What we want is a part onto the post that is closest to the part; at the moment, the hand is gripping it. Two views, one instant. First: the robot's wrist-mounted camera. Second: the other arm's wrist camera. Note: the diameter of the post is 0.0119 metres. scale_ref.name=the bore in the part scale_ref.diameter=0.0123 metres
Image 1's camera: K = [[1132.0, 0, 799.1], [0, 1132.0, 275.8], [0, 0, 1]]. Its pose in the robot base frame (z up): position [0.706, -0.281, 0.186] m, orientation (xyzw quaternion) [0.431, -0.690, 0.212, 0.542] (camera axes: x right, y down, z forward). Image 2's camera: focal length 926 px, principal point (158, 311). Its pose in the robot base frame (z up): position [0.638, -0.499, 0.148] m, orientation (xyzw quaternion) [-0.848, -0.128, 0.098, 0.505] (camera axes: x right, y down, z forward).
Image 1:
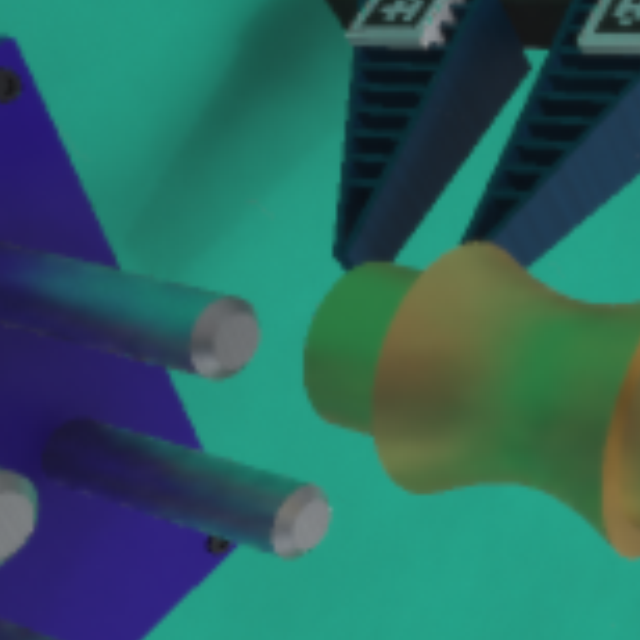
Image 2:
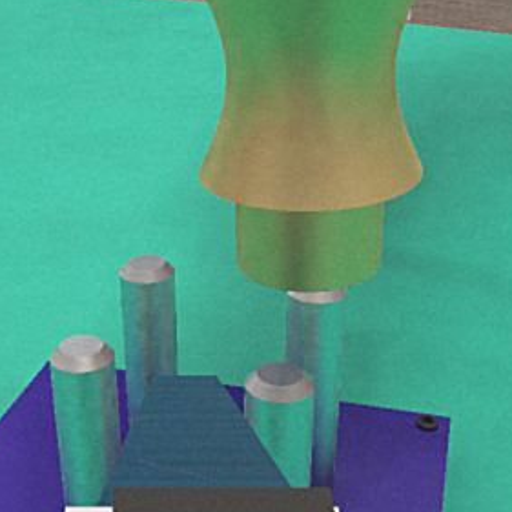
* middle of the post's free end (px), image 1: (237, 341)
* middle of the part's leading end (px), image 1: (363, 343)
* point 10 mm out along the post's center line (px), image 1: (293, 355)
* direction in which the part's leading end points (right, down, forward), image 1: [-0.93, -0.19, 0.30]
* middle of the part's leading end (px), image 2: (307, 260)
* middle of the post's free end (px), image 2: (280, 373)
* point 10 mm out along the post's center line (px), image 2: (281, 321)
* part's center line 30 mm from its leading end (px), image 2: (309, 67)
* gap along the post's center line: 22.0 mm
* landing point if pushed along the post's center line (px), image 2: (302, 380)
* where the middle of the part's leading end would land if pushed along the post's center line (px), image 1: (234, 312)
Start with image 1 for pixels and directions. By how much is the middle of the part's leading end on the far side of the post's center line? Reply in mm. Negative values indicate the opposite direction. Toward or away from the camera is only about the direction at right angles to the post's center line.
-2.1
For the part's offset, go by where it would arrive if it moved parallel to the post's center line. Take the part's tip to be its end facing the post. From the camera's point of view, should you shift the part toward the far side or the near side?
The far side
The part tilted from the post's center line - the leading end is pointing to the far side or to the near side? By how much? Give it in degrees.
near side, 1 degree
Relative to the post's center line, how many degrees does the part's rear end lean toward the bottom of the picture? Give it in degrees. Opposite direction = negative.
+1
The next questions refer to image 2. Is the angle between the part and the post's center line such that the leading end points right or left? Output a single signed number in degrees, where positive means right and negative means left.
+2
